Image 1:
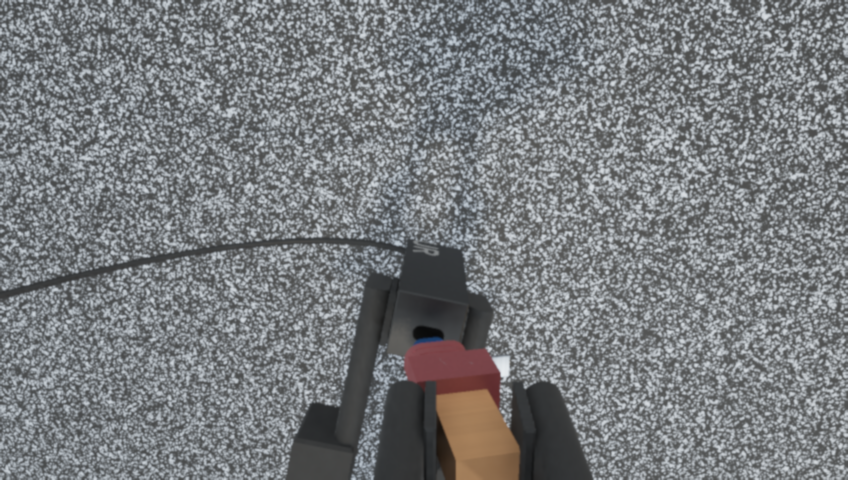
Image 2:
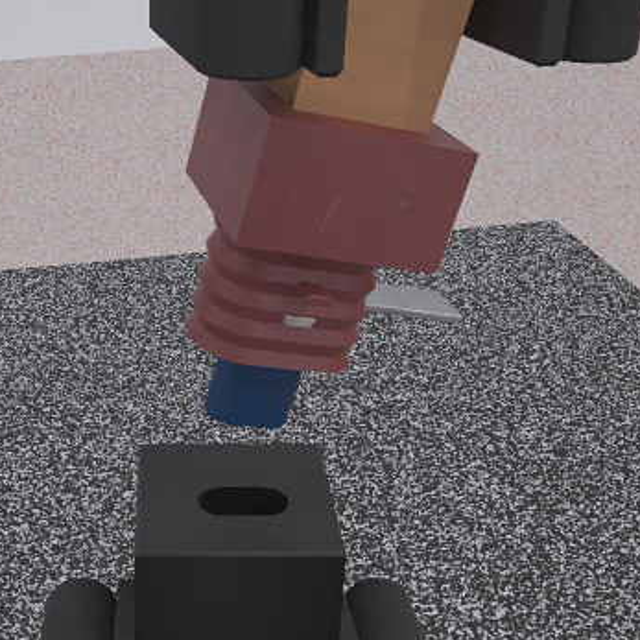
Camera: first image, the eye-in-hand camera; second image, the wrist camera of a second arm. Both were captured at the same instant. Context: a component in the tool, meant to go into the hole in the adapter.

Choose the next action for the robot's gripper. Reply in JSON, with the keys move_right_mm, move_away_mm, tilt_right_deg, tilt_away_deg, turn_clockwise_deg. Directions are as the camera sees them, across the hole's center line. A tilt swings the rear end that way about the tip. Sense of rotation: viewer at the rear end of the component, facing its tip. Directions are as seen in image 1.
{"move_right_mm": -0.1, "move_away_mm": 1.3, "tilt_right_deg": -13, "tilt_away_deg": -2, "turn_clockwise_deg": 12}
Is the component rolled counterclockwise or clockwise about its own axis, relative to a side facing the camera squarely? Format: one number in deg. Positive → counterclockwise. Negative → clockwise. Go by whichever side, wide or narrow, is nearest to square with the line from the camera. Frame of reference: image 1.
-21
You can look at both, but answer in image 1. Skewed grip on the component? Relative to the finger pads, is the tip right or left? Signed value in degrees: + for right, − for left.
-13
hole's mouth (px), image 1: (428, 335)
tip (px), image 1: (428, 345)
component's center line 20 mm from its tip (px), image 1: (447, 388)
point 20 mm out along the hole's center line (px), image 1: (426, 372)
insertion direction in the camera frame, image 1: [0.02, -0.28, 0.96]
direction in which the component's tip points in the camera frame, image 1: [-0.20, -0.31, 0.93]
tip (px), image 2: (244, 415)
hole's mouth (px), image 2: (243, 501)
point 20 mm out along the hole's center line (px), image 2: (250, 306)
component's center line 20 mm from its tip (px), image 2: (306, 212)
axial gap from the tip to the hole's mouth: 9 mm
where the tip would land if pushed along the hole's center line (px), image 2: (241, 493)
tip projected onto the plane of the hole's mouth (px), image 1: (429, 330)
